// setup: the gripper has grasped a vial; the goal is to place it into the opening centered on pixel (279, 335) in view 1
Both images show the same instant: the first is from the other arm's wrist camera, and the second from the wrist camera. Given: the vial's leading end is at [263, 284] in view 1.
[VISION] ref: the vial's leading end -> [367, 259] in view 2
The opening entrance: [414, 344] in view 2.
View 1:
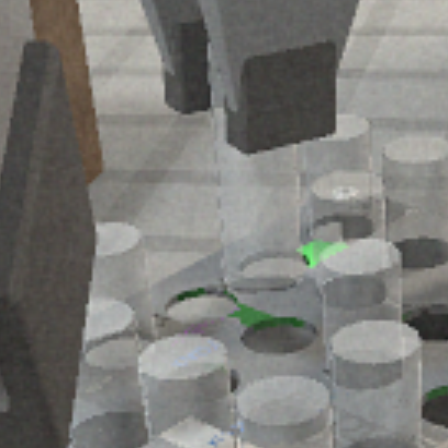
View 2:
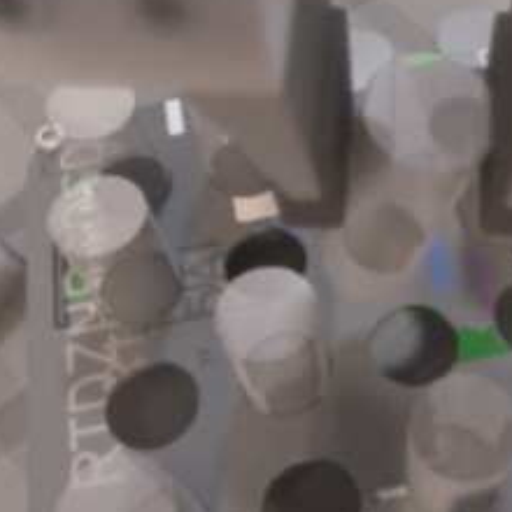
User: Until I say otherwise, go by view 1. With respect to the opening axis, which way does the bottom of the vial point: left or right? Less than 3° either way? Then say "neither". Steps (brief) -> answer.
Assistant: Bottom at [263, 284]
20 mm back along its center line: [257, 176]
If it were straight, that would be at [254, 183]
The difference has a component of 3.4 px right
At about 5.6 px/mm, that's 3.4 / 5.6 = 0.6 mm
Its top leans asin(0.6 / 20) = 2° that way, so its bottom points left
So: neither
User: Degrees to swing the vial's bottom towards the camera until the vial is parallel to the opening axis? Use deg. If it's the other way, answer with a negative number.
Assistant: -13
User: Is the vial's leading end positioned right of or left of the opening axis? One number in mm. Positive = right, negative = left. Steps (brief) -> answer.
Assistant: Bottom at [263, 284], opening at [279, 335]
Gap along the axis ≈ 16.8 mm
Pushed straight in, it lands at [270, 362]
Its miss has a component of 11.2 px left
Scale that way ≈ 5.12 px/mm
Offset = 11.2 / 5.12 = 2.2 mm
So: -2.2
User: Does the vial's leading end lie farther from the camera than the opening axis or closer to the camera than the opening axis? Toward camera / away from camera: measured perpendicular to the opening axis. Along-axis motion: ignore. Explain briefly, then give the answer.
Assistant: View 1: bottom at [263, 284], opening at [279, 335]
View 2: bottom at [367, 259], opening at [414, 344]
Let g be the gap along the axis, d the offset away from view 1's camera, and s the offset to the right in view 1
s ≈ -2.2 mm
In view 1 it looks 9.7 mm out along the axis: 0.87 g + 0.49 d = 9.7
In view 2 it looks -8.5 mm across the axis (right is positive): 0.91 d - 0.42 s = -8.5
Solving: g = 17.0 mm, d = -10.4 mm
So: Closer
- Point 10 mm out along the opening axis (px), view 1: [275, 290]
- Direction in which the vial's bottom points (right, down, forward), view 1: [0.05, 0.91, 0.40]
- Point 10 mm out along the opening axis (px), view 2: [416, 319]
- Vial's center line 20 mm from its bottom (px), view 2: [390, 204]
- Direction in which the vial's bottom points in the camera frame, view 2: [-0.19, 0.37, 0.91]
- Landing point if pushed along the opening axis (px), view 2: [369, 306]
